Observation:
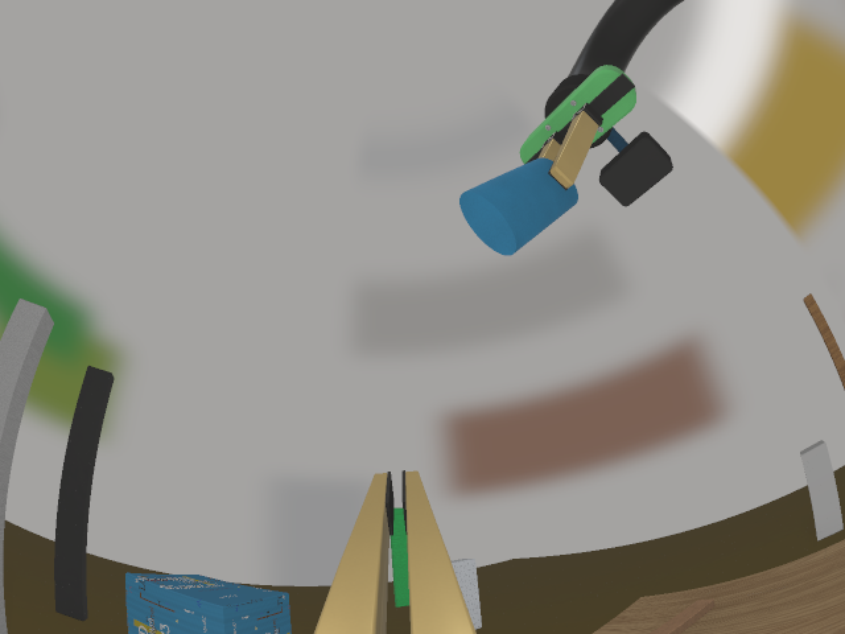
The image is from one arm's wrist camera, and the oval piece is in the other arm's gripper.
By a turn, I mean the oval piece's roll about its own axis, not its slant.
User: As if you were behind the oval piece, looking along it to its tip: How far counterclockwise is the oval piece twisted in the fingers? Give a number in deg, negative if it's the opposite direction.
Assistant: -4
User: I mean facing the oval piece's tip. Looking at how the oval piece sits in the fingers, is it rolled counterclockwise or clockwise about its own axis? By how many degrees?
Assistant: 4° counterclockwise
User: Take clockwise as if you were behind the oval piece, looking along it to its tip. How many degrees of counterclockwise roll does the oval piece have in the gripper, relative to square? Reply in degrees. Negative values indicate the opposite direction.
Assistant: -4
